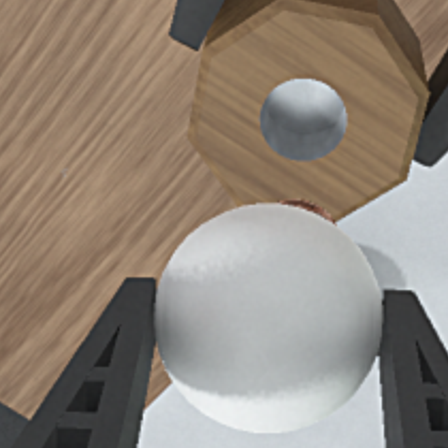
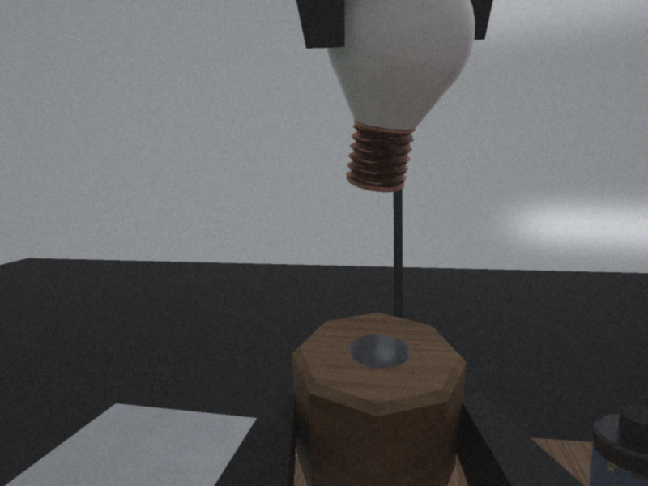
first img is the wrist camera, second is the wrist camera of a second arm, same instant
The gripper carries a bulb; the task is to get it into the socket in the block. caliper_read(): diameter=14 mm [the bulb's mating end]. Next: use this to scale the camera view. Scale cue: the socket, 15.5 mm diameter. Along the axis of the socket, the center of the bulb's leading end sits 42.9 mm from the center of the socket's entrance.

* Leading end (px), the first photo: (296, 240)
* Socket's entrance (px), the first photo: (303, 120)
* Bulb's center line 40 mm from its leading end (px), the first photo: (258, 343)
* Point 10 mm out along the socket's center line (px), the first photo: (301, 140)
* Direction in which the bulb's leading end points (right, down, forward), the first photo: [0.17, -0.34, 0.92]
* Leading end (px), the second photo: (374, 183)
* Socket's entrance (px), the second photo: (379, 350)
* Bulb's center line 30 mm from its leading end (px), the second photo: (397, 44)
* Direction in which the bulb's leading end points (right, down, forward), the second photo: [-0.11, 0.90, 0.41]
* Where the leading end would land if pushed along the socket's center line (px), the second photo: (370, 342)
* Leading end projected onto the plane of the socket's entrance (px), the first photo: (302, 141)

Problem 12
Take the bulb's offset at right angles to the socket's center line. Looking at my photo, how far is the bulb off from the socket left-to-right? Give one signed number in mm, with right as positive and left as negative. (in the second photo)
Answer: -2.2 mm

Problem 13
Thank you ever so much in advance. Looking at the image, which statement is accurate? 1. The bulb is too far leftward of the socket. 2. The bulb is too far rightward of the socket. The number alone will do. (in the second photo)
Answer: 1

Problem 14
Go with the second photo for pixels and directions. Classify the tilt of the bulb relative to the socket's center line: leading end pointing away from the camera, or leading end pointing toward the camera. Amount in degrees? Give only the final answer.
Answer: Away, 2°

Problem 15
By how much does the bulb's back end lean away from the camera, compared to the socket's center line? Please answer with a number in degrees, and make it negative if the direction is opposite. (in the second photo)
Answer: -2

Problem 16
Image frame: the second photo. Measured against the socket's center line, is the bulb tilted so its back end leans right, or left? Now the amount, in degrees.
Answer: Right, 8°

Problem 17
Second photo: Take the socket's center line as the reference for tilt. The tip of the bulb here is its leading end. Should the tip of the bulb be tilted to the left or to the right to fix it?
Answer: The tip should be tilted to the right.

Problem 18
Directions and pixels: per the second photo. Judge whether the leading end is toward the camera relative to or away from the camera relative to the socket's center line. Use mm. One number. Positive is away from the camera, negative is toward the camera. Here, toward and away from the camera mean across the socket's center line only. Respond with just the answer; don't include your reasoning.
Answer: 3.3
